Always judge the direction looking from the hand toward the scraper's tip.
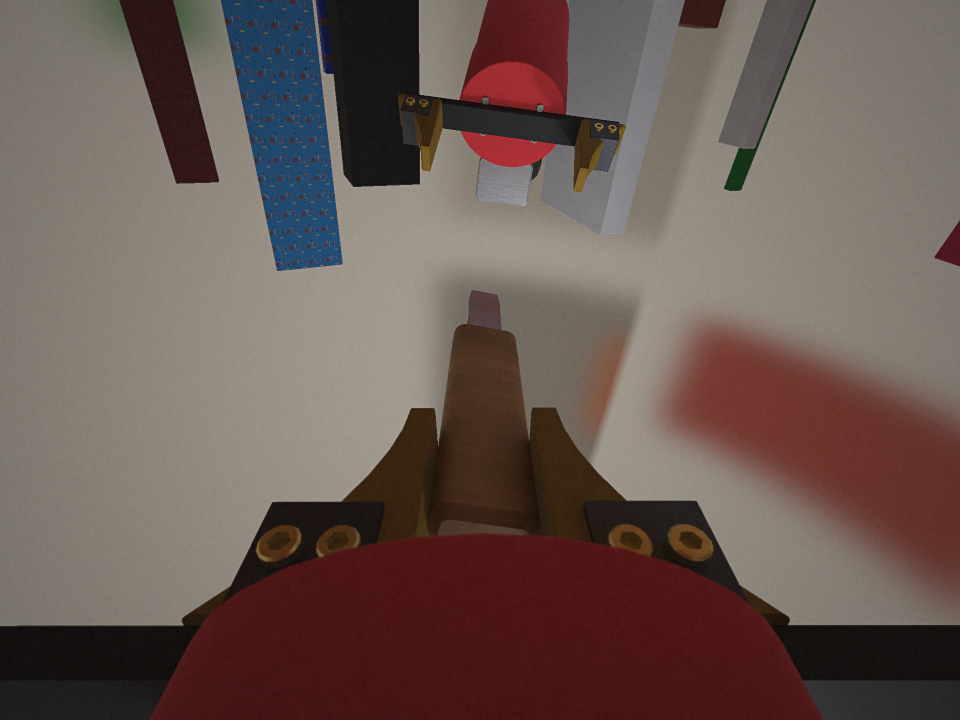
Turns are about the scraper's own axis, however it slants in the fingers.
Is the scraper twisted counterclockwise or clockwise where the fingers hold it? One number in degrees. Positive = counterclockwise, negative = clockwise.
-12
